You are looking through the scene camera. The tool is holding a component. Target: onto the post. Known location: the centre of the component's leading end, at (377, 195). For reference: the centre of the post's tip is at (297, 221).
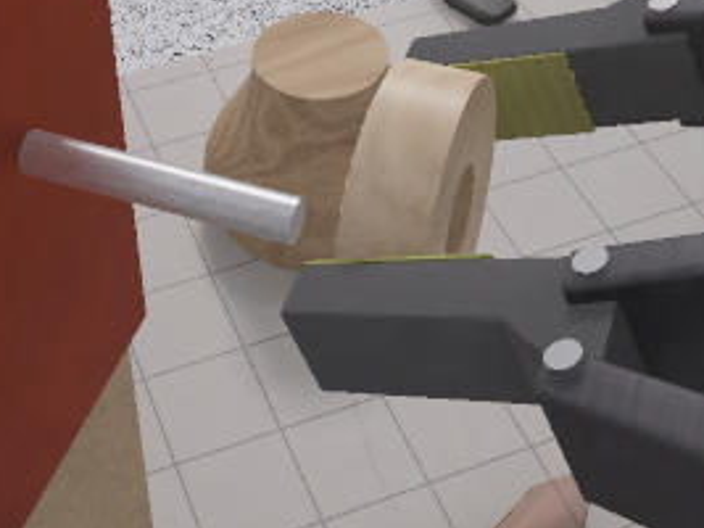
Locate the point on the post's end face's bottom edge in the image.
(291, 245)

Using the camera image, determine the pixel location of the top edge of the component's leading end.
(409, 59)

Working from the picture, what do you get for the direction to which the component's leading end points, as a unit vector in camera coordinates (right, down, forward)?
[-0.93, -0.18, 0.33]

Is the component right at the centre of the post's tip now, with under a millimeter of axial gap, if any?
no

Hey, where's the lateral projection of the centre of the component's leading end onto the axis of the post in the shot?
(374, 241)

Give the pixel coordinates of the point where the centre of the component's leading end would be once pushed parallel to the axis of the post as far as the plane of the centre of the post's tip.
(299, 176)

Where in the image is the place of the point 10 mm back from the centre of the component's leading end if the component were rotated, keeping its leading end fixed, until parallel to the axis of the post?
(441, 212)

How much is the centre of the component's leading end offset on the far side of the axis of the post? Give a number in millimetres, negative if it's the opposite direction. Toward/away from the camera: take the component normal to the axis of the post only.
-5.2

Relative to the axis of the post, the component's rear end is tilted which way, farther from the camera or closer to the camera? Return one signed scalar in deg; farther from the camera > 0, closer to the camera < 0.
-1
